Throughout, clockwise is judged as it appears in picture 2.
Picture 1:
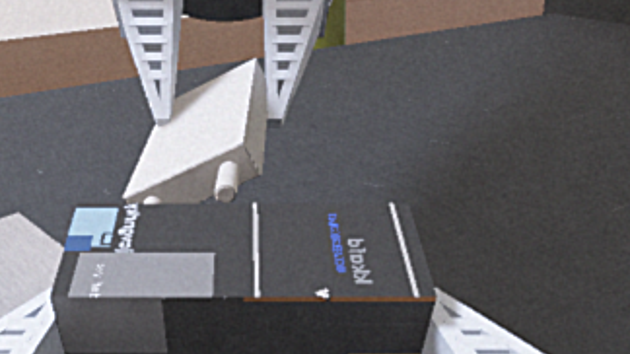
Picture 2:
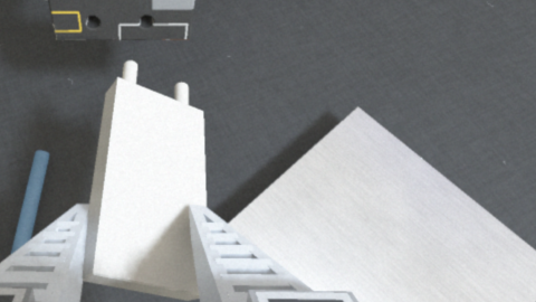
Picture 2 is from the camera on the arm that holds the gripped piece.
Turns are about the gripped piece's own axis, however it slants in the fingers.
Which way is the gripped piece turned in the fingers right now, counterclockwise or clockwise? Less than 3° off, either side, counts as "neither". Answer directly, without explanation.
Clockwise
